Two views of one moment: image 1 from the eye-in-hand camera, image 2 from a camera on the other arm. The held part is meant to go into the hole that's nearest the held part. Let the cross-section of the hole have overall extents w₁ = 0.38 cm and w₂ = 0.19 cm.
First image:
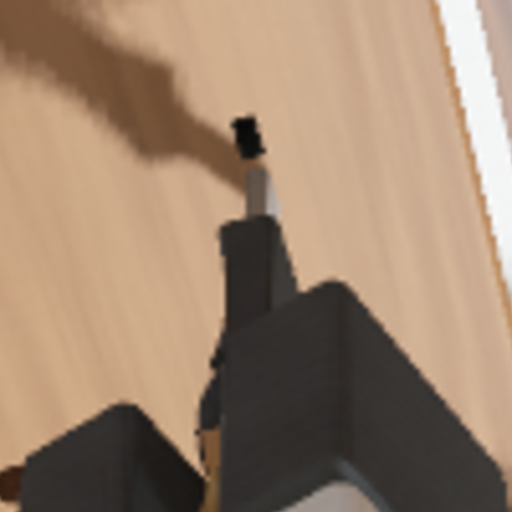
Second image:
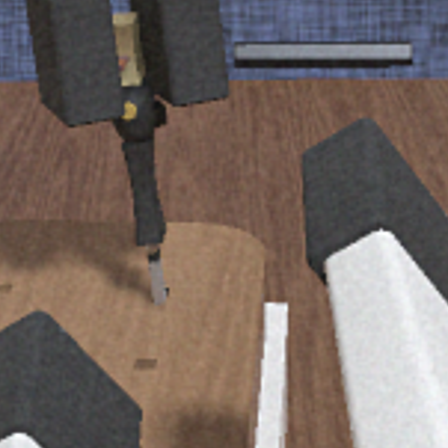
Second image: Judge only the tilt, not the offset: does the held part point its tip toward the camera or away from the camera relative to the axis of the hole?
Toward
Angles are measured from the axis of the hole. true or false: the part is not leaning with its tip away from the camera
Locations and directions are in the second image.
true
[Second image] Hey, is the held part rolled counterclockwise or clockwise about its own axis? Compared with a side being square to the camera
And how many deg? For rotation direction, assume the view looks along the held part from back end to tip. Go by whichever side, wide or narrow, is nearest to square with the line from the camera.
Can't tell exactly from this view: probably between 49.0° clockwise and 13.0° counterclockwise. I'd look again from closer, or from another side.
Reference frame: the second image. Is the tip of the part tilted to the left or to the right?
The tip is tilted to the right.
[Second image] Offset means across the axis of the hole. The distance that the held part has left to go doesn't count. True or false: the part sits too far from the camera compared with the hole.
False
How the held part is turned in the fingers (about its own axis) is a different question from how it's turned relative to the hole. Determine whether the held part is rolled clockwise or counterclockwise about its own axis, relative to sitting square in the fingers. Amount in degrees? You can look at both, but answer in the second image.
Hard to tell from this view: somewhere between 30.0° clockwise and 0.0°. I'd look again from closer, or from another side.
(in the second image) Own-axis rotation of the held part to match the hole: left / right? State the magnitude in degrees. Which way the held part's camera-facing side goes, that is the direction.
Unclear from this view: probably between 13.0° left and 17.0° right. A closer look or another angle would help.
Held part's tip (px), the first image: (262, 187)
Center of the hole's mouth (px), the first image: (248, 138)
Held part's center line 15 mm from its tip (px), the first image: (259, 295)
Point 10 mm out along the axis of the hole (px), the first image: (263, 210)
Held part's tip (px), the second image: (160, 301)
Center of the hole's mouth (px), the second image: (162, 291)
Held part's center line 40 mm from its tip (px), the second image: (127, 62)
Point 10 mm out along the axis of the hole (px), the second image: (161, 236)
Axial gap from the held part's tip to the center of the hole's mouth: 0.03 cm
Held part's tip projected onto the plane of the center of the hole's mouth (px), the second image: (160, 303)
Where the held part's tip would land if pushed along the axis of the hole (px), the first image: (262, 185)
